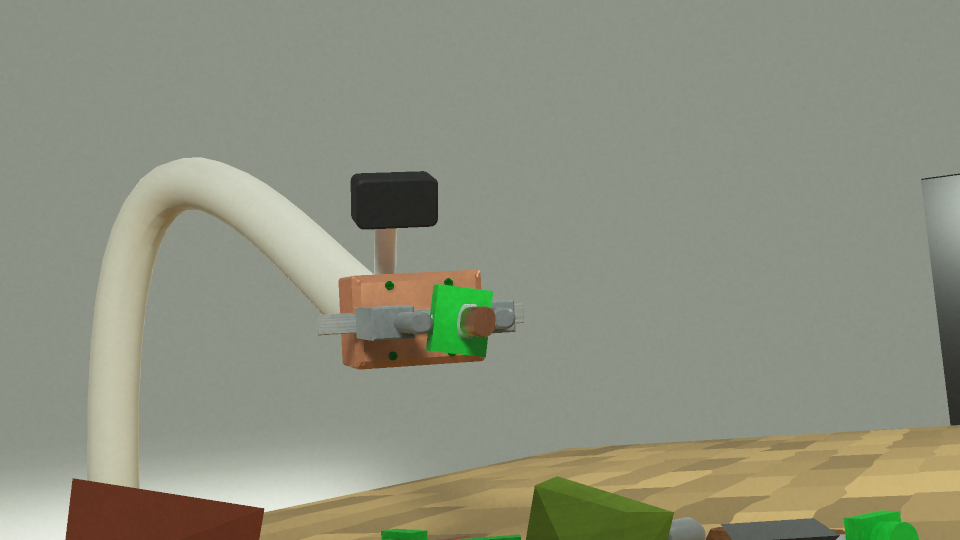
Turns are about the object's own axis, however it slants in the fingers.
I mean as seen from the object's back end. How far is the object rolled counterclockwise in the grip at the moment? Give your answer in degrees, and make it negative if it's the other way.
+10
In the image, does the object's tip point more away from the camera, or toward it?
toward
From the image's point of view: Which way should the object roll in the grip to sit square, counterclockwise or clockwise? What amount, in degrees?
counterclockwise, 10 degrees
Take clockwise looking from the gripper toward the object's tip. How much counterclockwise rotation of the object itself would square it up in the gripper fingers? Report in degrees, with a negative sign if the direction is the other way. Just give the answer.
-10
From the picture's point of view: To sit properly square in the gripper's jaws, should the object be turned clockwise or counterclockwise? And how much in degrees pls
counterclockwise, 10 degrees
